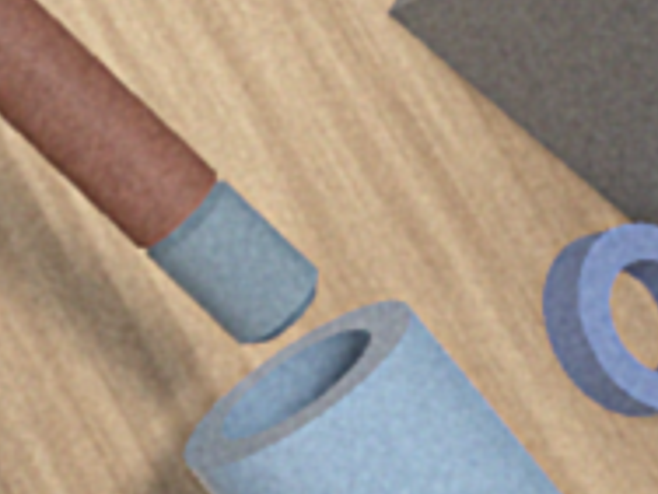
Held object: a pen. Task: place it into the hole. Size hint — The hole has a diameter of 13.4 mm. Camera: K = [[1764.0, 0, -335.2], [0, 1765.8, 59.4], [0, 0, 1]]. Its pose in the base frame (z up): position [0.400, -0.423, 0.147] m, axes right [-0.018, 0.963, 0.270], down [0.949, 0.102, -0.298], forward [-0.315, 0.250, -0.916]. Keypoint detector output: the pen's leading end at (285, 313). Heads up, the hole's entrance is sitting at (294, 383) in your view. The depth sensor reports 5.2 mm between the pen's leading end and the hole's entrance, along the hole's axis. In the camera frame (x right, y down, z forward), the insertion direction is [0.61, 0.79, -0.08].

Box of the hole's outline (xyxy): [221, 329, 370, 439]
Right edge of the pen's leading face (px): (315, 285)
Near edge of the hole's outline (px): (310, 404)
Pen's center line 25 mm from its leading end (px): (43, 81)
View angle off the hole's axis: 75 deg
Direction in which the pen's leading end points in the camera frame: [0.72, 0.69, -0.02]
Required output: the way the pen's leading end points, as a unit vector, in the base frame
[0.65, 0.76, 0.00]
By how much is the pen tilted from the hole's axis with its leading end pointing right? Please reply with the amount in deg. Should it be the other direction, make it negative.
7
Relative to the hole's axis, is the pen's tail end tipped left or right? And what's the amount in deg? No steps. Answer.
Left, 7 deg
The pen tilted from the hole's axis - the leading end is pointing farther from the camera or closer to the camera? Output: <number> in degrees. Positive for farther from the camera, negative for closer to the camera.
5
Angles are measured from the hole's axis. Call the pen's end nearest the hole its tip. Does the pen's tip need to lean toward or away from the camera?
It needs to lean toward the camera.
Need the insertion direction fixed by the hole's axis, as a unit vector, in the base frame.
[0.76, 0.65, 0.00]
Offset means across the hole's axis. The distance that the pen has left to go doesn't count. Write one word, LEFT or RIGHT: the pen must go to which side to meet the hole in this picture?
LEFT
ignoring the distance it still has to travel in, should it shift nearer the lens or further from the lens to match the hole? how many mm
further from the lens, 2 mm
